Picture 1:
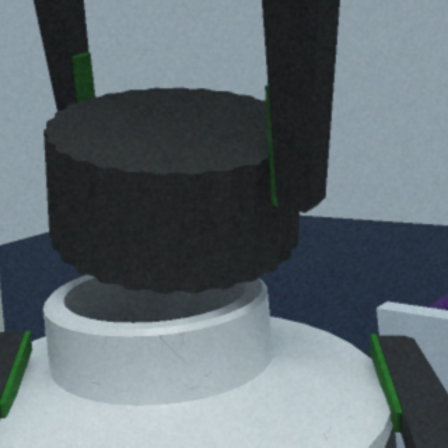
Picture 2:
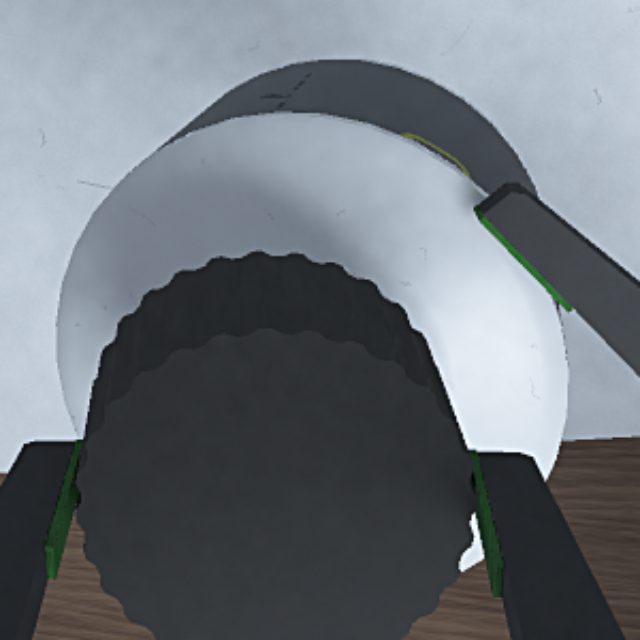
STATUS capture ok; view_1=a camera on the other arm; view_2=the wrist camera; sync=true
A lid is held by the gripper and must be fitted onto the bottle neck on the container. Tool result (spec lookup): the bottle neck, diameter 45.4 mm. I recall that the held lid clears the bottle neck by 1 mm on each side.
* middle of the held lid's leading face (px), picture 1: [172, 226]
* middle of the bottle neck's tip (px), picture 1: [154, 290]
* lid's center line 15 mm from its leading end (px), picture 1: [172, 159]
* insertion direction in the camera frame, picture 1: [0.09, 1.00, 0.02]
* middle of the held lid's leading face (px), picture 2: [265, 412]
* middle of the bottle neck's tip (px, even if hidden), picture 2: [276, 417]
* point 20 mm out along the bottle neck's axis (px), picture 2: [252, 479]
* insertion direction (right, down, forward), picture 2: [0.28, -0.15, 0.95]
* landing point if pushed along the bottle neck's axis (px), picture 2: [279, 380]
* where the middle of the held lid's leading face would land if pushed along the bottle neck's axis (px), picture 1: [178, 282]
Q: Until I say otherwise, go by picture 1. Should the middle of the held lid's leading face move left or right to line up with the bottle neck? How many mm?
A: left, 5 mm
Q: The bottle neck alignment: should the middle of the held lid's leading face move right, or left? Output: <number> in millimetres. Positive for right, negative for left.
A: -5
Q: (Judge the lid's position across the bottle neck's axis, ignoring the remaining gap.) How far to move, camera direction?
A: 4 mm toward the camera.
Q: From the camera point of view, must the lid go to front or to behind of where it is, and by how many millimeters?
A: To front, 4 mm
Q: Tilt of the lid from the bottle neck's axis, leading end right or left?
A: left
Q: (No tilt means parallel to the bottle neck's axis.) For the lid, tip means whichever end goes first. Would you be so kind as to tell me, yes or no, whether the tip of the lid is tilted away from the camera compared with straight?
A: Yes
